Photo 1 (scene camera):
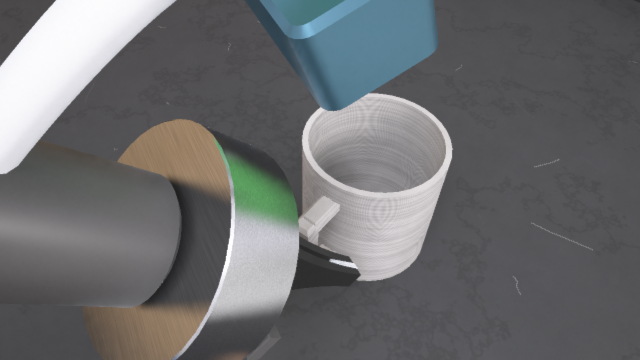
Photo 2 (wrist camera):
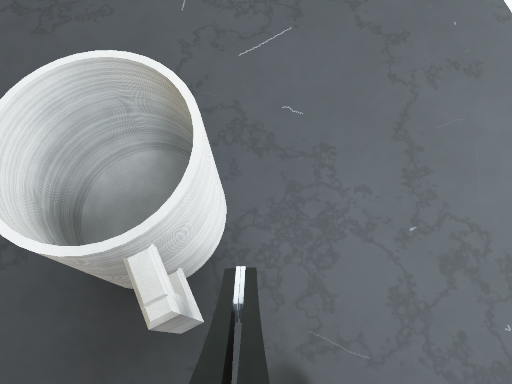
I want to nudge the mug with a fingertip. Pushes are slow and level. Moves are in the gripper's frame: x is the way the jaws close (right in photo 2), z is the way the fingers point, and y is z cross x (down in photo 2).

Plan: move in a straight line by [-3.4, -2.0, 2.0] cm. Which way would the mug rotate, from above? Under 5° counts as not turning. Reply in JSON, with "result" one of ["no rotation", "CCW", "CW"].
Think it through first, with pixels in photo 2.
The push goes from [241, 276] to [161, 212].
In photo 2, it goes mostly left.
The center of mass is at [135, 201]. Projected to the push's height, it's at [119, 183].
The push's line passes through the center of mass.
Pushing left, through the center of mass, slides it with almost no turn.
Answer: {"result": "no rotation"}

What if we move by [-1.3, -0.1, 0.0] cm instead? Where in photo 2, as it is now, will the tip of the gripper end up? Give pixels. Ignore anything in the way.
[207, 276]
